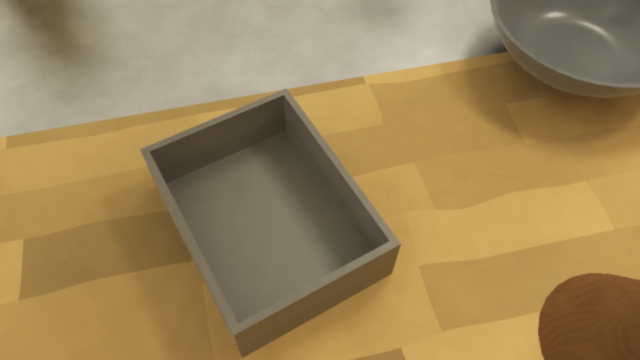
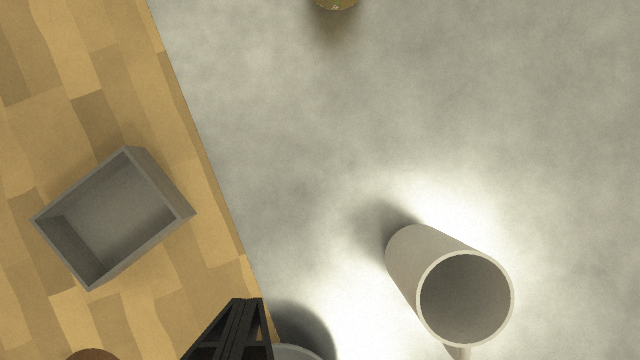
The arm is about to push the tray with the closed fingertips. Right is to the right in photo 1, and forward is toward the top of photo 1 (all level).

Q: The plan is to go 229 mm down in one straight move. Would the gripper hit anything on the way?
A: Yes
